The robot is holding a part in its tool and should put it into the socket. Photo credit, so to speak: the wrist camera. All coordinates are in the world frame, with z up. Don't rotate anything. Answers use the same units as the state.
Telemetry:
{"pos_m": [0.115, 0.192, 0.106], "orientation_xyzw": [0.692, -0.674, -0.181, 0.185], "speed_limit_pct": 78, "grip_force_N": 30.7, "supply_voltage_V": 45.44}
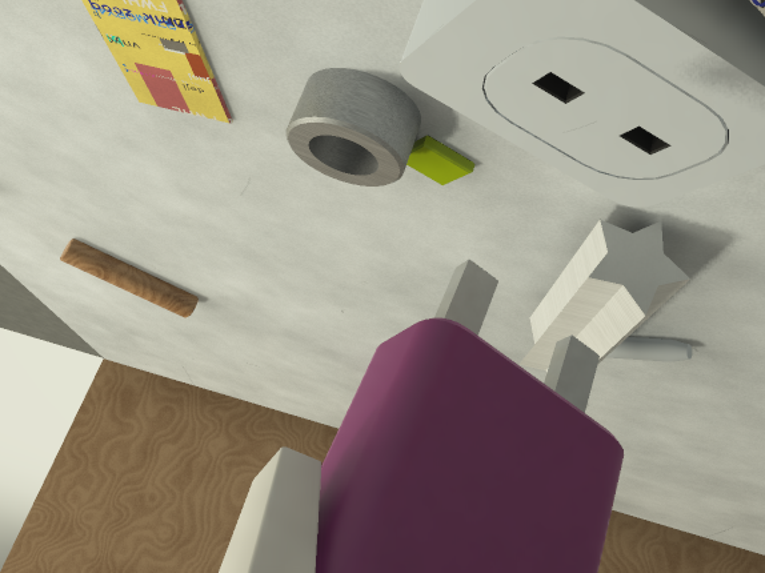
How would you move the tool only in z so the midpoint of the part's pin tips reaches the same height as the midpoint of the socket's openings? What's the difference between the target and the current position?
[0.000, 0.000, -0.045]

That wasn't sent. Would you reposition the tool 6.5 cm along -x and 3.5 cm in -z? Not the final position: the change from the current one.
[-0.065, 0.000, -0.035]
